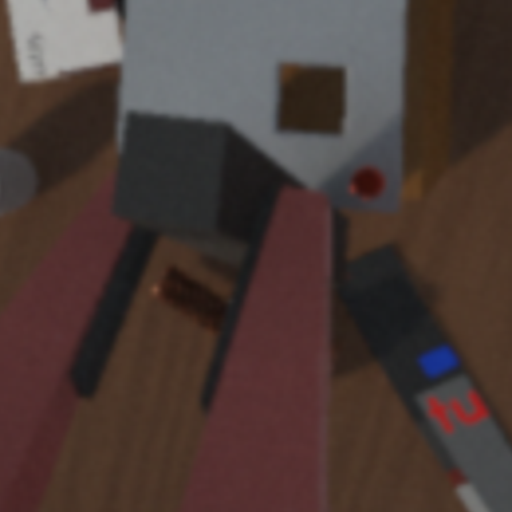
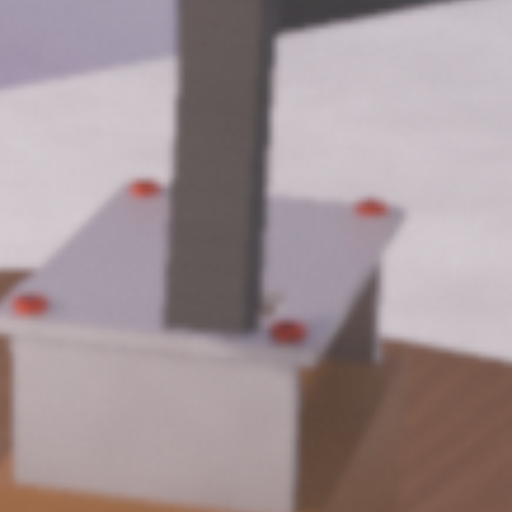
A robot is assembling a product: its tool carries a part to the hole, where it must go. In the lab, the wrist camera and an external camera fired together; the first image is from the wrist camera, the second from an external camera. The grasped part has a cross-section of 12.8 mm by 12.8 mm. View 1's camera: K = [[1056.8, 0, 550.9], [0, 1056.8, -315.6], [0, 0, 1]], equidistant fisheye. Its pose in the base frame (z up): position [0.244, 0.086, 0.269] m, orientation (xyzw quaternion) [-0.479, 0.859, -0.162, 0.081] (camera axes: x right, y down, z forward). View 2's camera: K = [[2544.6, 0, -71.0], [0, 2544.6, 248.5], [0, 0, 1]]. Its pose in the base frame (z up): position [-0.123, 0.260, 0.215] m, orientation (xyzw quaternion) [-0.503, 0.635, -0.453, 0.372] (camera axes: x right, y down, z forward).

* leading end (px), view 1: (312, 249)
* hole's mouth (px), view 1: (310, 99)
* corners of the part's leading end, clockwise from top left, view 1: (281, 212), (350, 218), (345, 286), (275, 279)
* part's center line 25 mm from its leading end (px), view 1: (278, 231)
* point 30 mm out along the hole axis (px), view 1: (271, 103)
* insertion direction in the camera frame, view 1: [-0.02, 0.36, 0.93]
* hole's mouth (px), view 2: (240, 300)
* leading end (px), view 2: (211, 330)
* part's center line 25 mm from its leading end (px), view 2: (220, 172)
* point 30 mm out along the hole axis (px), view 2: (244, 127)
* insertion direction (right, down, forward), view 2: [0.02, 0.95, 0.31]
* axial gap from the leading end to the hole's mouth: 4 mm
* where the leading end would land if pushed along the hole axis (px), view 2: (211, 357)
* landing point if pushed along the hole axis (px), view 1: (317, 245)

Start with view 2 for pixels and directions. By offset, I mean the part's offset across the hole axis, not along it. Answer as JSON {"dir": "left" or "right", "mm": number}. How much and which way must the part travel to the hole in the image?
{"dir": "right", "mm": 5}

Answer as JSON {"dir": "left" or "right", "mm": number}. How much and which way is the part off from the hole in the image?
{"dir": "left", "mm": 5}

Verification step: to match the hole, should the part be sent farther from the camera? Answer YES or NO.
YES

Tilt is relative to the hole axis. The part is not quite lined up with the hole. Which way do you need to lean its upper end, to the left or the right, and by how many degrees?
To the left, 2°

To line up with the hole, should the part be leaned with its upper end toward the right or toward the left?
Its upper end should be leaned toward the left.

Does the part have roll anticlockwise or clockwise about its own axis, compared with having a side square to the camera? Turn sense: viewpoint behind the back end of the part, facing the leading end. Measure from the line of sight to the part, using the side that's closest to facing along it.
clockwise

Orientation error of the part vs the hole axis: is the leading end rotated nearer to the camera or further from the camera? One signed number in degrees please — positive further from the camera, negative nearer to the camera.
-16

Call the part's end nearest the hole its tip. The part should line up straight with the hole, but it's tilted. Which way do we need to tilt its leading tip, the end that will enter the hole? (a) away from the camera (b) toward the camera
a

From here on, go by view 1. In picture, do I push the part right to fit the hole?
No

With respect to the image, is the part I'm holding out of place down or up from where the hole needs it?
down

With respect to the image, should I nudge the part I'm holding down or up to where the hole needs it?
up
